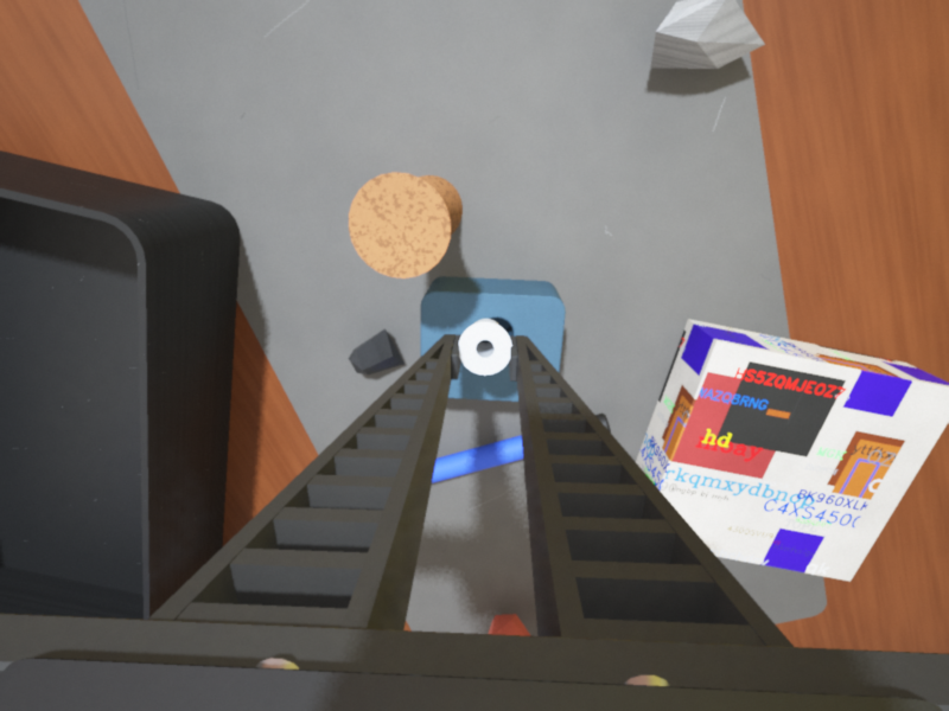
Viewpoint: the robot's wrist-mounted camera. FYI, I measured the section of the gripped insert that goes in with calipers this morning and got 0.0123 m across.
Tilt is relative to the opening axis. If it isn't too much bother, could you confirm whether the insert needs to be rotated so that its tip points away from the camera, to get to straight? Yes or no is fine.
No
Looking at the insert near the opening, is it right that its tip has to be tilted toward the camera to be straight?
Yes
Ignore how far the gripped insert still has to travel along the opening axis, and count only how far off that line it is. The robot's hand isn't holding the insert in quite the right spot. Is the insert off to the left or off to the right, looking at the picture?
It's off to the left.
